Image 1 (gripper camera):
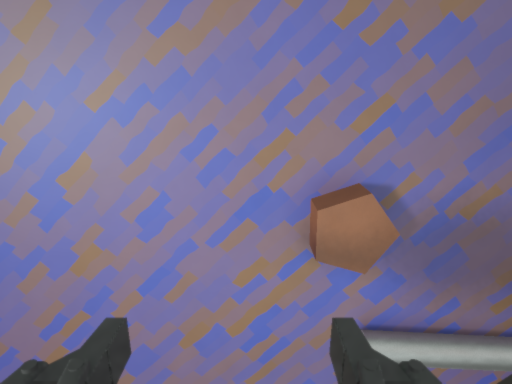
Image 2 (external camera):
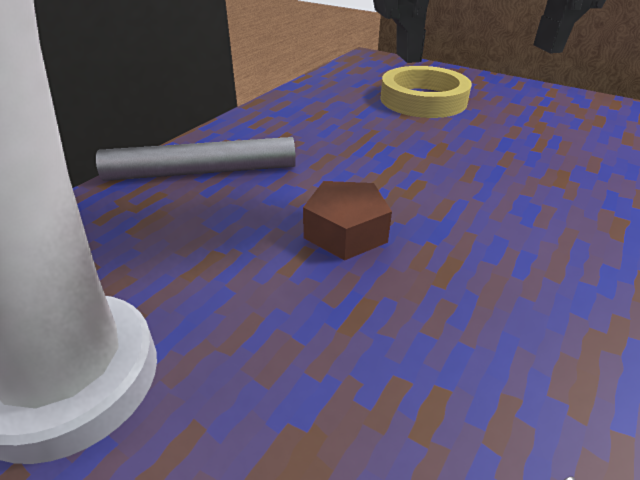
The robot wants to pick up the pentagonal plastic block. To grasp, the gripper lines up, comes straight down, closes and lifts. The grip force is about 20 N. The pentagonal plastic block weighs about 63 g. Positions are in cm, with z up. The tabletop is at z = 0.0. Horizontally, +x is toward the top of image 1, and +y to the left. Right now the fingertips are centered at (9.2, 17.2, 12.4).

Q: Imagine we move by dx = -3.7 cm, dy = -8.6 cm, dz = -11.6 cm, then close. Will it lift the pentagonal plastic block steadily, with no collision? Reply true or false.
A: false

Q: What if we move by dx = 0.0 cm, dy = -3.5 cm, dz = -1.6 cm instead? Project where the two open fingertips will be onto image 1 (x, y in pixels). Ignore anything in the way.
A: (217, 311) and (398, 311)

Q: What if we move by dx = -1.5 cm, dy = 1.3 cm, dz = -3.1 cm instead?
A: (129, 317) and (290, 317)

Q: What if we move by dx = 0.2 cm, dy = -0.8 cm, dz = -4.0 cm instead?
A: (171, 279) and (328, 279)

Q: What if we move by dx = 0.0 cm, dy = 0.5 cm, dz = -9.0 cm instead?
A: (171, 242) and (293, 242)

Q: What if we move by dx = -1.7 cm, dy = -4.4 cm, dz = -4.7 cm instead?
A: (240, 302) and (387, 302)

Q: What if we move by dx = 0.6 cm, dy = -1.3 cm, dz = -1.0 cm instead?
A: (167, 308) and (356, 308)

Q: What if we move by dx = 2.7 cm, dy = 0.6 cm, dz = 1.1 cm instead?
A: (91, 296) and (325, 296)

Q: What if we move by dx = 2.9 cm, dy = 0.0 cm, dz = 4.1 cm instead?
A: (61, 353) and (371, 353)
